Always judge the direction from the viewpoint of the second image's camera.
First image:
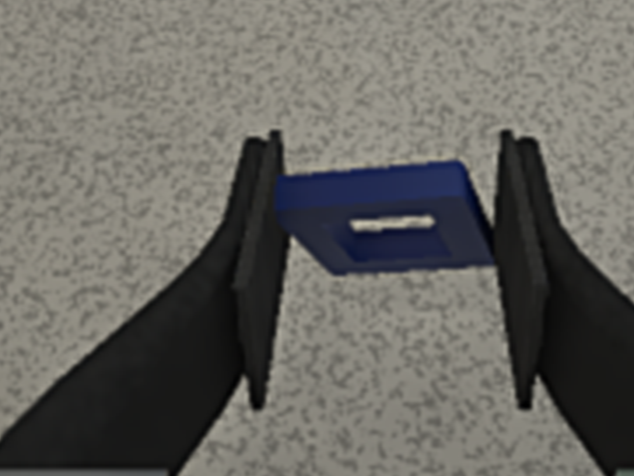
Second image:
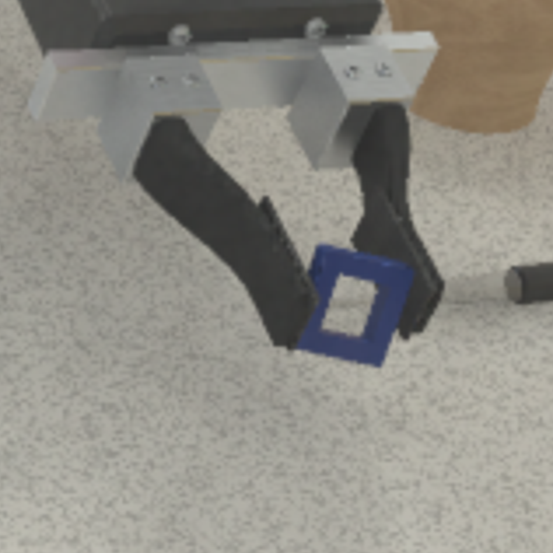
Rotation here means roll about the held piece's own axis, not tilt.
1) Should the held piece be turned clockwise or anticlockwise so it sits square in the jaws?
Anticlockwise

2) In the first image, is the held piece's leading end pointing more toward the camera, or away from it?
Away

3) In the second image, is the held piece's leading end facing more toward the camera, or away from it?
Toward
